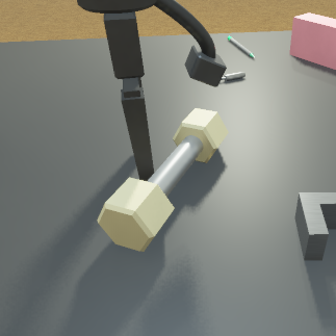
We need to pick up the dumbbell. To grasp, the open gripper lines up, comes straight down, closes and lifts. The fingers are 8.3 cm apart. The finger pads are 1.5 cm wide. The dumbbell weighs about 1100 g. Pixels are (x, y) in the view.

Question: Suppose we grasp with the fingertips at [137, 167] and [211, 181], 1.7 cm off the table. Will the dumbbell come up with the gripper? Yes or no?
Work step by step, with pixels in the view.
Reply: Way in: clear.
The fingers overlap it by 1.9 cm from their tips.
Width at the pads: 2.4 cm
Once gripped, the pads press on it head-on.
Weight: about 1100 g
Center of mass: [173, 169], 0.0 cm horizontally from the middle of where it's gripped
The pads can hold that.
Answer: Yes
